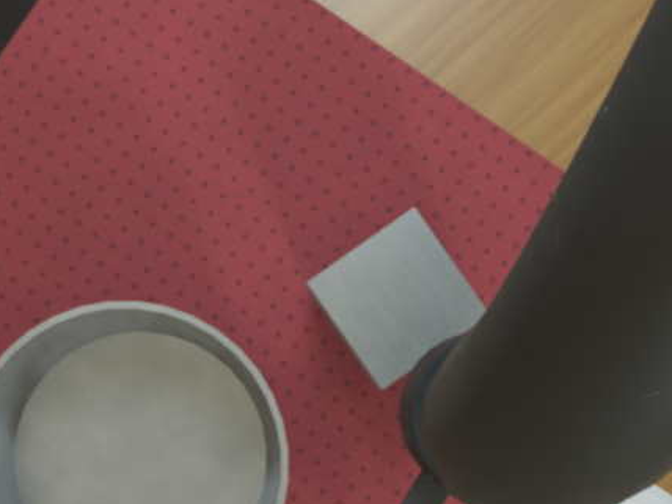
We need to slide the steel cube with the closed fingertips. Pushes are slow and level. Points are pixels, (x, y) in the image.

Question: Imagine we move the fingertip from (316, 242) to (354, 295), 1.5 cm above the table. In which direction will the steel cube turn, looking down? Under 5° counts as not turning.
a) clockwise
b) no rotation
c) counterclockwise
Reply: c
